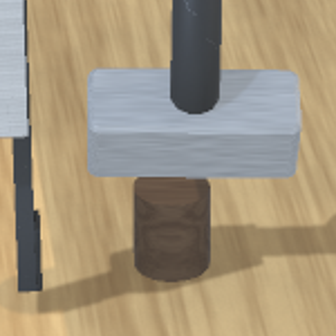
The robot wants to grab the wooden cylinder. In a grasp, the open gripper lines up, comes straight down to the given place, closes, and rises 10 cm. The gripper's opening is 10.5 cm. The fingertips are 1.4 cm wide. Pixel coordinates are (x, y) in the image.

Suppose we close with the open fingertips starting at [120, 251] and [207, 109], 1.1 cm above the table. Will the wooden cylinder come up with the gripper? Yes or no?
No
